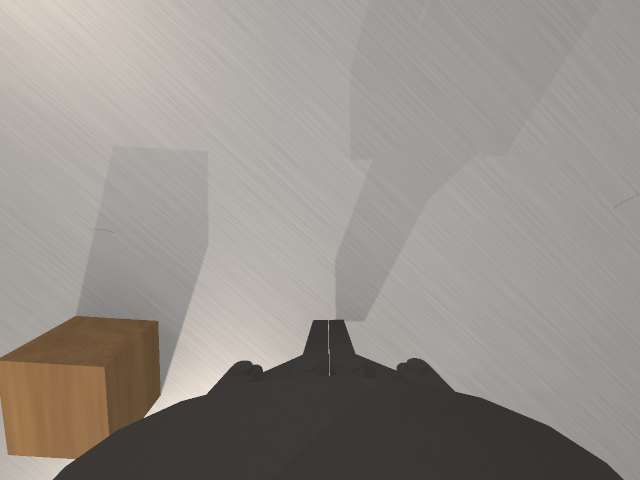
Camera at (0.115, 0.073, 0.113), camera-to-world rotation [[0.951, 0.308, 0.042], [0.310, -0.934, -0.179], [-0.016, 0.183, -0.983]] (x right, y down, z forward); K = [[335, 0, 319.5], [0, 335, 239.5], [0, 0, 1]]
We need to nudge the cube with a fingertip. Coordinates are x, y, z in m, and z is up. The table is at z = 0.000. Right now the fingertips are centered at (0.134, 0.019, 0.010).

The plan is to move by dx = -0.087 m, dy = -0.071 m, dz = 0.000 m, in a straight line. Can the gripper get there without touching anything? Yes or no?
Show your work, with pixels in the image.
Path of the gripper's tip: (329, 352) to (37, 453)
Height above the table: 0.010 m to 0.010 m
After 0.059 m, a finger hits the cube at (106, 422).
Answer: No
